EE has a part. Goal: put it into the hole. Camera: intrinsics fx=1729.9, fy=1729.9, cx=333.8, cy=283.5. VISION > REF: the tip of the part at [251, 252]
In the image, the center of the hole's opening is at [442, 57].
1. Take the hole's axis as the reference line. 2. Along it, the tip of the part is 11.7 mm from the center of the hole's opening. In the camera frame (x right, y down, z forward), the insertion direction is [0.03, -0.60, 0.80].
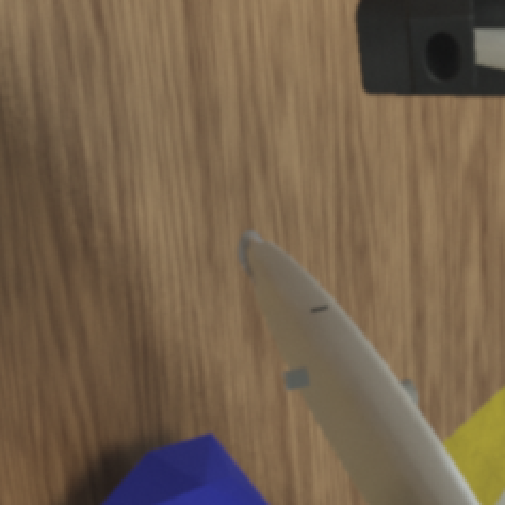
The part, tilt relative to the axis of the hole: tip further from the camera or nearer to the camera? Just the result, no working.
Further
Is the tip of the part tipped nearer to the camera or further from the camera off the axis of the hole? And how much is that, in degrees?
Further, 21 deg
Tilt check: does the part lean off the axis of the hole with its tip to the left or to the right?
Left
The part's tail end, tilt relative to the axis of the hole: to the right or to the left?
Right
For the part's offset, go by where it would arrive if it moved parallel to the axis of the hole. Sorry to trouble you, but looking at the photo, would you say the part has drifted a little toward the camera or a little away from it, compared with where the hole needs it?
away
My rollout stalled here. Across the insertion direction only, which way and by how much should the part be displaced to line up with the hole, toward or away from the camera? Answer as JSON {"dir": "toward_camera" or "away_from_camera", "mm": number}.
{"dir": "toward_camera", "mm": 14.8}
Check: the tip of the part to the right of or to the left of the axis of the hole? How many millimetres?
Left, 16.8 mm
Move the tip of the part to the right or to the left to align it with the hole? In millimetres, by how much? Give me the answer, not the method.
Right, 16.8 mm
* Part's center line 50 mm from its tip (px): [393, 458]
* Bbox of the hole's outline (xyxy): [425, 33, 459, 81]
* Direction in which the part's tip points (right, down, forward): [-0.23, -0.29, 0.93]
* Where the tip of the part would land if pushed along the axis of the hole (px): [260, 182]
